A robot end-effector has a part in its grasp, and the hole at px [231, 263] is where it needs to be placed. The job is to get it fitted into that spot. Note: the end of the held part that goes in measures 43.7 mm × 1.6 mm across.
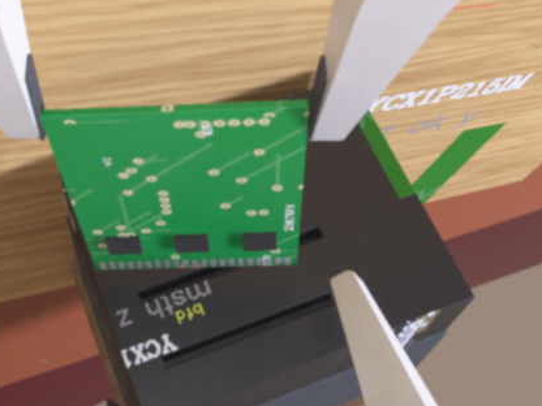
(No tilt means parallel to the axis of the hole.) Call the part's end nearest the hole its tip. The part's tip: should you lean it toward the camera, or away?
away

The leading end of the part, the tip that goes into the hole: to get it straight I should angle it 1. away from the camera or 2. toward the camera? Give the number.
1

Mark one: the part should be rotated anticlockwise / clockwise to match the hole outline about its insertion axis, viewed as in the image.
anticlockwise

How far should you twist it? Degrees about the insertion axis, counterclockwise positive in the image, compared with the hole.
+21

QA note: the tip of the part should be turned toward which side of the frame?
Left

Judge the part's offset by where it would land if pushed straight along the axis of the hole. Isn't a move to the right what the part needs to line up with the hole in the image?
Yes

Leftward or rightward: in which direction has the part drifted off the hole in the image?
Leftward

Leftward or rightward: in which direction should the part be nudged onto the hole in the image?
Rightward

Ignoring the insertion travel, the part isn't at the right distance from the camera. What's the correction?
Move it farther from the camera.

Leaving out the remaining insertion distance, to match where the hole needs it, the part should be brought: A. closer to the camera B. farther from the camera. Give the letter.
B
